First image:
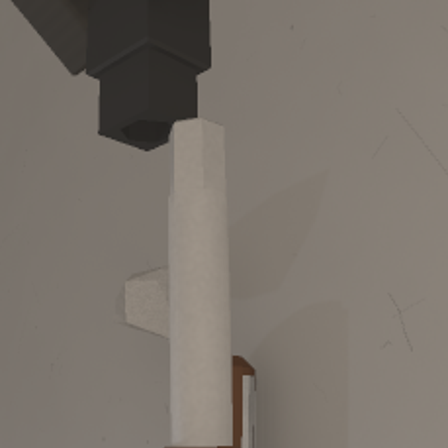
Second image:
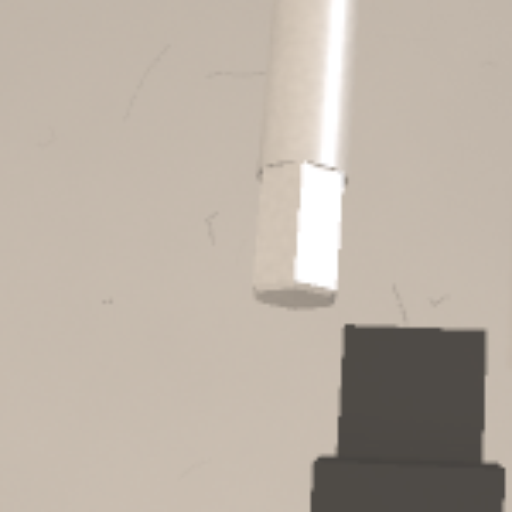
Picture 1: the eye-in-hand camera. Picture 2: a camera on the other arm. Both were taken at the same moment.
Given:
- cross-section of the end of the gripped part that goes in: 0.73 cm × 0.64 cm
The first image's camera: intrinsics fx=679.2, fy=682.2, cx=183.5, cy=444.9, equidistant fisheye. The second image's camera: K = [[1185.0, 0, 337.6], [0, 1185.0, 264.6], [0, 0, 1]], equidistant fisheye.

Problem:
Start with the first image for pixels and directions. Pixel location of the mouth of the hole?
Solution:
(147,131)

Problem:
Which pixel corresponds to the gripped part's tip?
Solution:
(196,127)

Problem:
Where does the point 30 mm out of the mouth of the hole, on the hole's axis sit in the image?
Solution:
(148,342)

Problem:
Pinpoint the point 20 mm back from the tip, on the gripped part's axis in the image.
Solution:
(199,276)

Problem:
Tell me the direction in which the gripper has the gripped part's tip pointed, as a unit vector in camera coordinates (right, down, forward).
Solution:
[-0.02, -1.00, 0.00]

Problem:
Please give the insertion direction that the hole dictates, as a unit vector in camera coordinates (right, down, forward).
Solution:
[-0.02, -1.00, 0.00]

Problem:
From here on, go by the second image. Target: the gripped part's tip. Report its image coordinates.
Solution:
(294,299)

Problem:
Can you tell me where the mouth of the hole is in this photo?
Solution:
(415,342)

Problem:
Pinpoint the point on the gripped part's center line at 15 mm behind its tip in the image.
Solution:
(306,121)

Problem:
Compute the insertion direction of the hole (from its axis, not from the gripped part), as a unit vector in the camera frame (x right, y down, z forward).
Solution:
[-0.06, 0.95, -0.29]

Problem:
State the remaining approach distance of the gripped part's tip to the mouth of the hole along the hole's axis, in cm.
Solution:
0.30 cm

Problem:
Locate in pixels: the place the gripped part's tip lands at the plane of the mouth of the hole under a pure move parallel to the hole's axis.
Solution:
(291,336)

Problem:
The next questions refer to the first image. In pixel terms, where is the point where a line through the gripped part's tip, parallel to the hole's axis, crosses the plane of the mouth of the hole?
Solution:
(195,107)

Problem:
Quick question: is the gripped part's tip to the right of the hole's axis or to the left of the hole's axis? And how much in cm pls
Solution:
0.64 cm right

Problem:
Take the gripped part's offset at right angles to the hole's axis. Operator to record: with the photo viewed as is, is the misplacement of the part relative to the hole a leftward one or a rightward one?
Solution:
Rightward

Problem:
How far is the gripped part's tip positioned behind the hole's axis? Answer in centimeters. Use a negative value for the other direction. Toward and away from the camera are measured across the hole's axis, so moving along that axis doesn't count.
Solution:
-0.70

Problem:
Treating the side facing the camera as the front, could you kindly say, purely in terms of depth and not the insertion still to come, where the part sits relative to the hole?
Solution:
In front of it
